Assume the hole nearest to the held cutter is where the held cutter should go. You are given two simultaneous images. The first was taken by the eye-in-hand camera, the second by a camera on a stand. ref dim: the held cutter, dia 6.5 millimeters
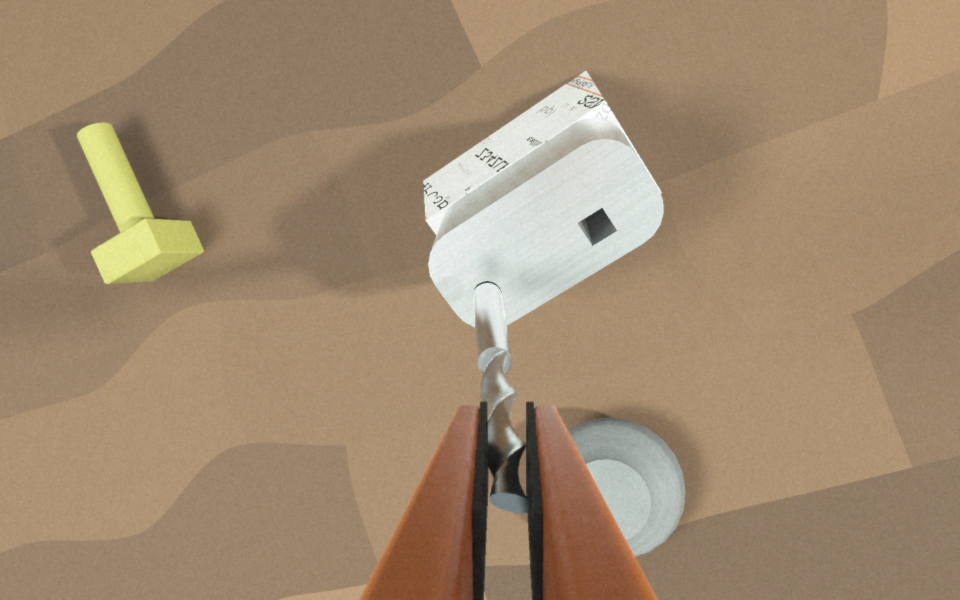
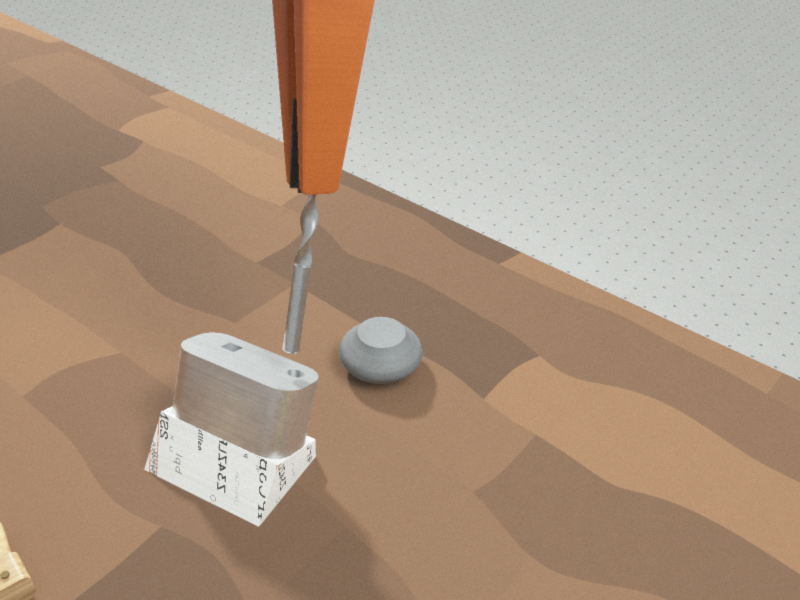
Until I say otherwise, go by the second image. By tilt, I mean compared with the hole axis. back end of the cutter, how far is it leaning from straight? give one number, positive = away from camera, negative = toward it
+5°
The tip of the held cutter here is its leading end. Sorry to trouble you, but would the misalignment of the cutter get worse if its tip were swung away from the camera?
No
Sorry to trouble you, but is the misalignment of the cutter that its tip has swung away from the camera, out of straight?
No
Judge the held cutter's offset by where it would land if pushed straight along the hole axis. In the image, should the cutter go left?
No
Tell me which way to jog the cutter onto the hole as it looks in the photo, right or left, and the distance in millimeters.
Right, 3.3 millimeters
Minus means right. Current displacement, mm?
3.3 mm
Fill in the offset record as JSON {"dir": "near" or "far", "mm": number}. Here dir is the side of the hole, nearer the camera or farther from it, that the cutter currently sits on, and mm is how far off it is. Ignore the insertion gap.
{"dir": "near", "mm": 1.3}
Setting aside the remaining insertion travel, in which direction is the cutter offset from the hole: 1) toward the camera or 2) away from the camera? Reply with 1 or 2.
1
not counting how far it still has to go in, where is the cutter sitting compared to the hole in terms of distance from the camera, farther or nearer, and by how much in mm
nearer, 1.3 mm
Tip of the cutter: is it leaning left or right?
Right.
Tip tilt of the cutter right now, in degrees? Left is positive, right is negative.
-2°
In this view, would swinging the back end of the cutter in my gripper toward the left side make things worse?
Yes
